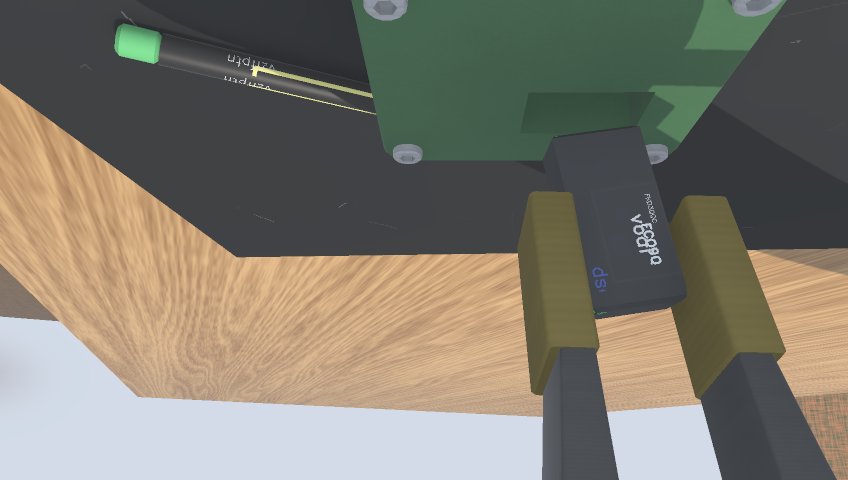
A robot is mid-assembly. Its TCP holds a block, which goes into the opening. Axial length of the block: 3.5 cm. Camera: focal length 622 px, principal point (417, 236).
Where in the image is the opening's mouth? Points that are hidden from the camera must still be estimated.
(583, 114)
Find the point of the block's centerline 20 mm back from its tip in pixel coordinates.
(613, 234)
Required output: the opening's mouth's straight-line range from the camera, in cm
13.3 cm
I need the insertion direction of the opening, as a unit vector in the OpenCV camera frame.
[0.03, -0.94, 0.33]
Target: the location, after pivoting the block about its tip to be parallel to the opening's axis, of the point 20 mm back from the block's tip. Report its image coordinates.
(595, 234)
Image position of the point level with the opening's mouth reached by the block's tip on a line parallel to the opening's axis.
(586, 114)
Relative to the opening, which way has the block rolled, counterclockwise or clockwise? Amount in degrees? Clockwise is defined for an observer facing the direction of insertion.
3° clockwise
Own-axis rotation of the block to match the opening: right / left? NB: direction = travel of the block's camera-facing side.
left
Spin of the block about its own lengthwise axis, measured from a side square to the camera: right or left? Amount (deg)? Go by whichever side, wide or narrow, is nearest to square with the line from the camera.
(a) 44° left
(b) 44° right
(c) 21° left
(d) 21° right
d
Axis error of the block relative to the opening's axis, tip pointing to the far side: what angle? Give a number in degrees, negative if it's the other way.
-4
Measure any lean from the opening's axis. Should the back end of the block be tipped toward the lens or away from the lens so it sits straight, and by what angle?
Toward the lens, 4°
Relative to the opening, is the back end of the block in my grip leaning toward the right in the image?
Yes
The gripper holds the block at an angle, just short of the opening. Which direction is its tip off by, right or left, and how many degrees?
Left, 9 degrees
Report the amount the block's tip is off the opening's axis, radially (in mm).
0.7
